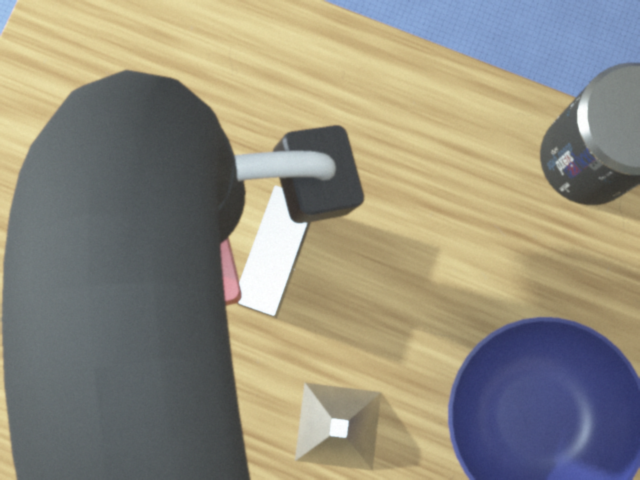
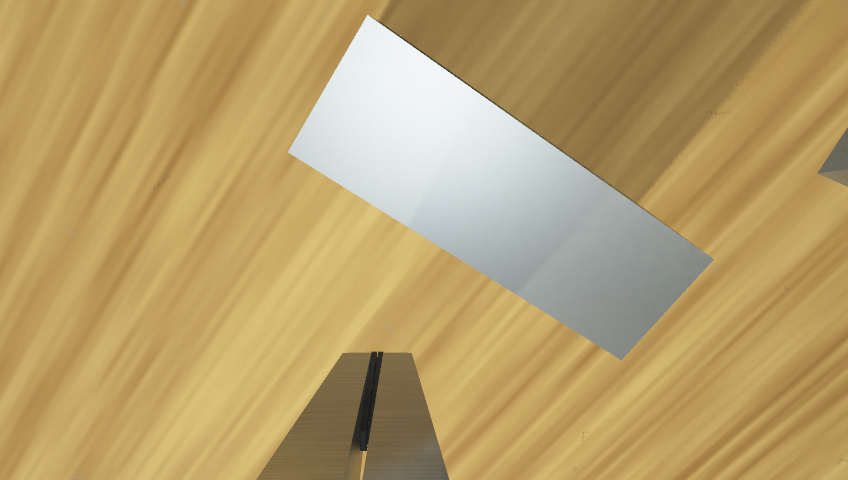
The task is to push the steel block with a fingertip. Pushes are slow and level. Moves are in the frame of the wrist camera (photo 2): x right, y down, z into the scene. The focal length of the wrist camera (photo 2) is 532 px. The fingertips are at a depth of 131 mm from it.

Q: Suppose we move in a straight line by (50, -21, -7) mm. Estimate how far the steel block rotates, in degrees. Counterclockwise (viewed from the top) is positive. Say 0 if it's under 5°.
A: 20
